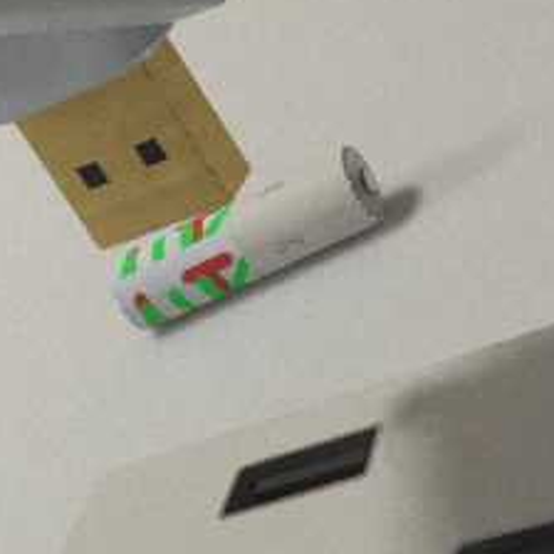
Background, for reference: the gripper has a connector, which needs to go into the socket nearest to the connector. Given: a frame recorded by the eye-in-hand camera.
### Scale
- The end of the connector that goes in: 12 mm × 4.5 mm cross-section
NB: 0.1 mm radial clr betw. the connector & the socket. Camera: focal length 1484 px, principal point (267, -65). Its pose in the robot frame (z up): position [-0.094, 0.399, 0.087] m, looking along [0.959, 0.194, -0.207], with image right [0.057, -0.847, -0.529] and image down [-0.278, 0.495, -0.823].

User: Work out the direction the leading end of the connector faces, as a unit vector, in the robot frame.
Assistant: [0.00, 0.02, -1.00]
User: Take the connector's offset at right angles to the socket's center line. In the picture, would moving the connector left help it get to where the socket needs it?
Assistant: Yes
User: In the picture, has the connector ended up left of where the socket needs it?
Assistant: No
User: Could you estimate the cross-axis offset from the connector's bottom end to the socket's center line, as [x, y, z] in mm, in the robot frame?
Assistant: [-4.3, 1.9, 0.0]
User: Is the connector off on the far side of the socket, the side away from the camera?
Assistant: Yes
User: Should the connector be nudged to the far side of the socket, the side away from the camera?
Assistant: No
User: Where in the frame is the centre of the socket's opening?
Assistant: (299, 472)
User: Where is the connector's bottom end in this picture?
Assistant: (176, 211)
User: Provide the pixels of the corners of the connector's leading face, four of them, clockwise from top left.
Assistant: (124, 217), (254, 168), (233, 204), (99, 253)
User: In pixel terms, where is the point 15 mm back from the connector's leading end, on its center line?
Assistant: (62, 37)
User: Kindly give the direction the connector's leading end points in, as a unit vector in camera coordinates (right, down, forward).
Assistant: [0.51, 0.83, 0.21]
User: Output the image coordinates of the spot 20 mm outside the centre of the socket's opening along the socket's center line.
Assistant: (146, 253)
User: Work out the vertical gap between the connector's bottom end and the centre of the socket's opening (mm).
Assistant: 20.1 mm
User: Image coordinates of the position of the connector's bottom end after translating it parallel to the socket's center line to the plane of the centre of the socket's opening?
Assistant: (323, 424)
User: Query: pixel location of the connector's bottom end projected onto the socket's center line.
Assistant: (146, 252)
